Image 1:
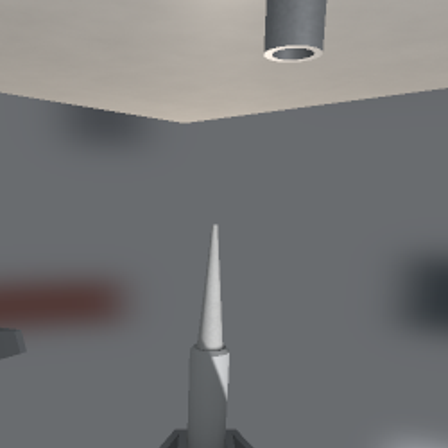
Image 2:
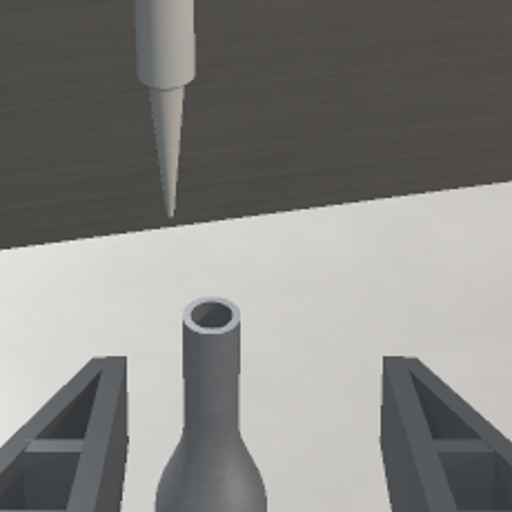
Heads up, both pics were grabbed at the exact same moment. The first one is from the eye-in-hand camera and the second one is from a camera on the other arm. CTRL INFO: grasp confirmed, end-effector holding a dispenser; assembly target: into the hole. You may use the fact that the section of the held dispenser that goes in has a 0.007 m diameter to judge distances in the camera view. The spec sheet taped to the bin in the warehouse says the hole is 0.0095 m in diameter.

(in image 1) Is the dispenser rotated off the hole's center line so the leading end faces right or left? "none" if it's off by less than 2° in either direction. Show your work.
Leading end at (214, 225)
50 mm back along its center line: (207, 408)
If it were straight, that would be at (210, 408)
The difference has a component of 3.4 px left
At about 3.56 px/mm, that's 3.4 / 3.56 = 1.0 mm
Its back end leans asin(1.0 / 50) = 1° that way, so its leading end points right
Answer: none
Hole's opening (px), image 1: (293, 54)
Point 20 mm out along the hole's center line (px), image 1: (287, 148)
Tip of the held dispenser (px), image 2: (170, 215)
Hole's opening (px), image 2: (211, 315)
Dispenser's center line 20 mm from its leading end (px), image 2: (167, 131)
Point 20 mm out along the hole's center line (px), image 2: (211, 243)
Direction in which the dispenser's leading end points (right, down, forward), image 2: [0.00, 0.85, 0.53]
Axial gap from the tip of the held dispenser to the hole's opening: 38.0 mm
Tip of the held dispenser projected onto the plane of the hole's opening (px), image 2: (172, 359)
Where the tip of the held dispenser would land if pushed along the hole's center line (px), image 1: (218, 53)
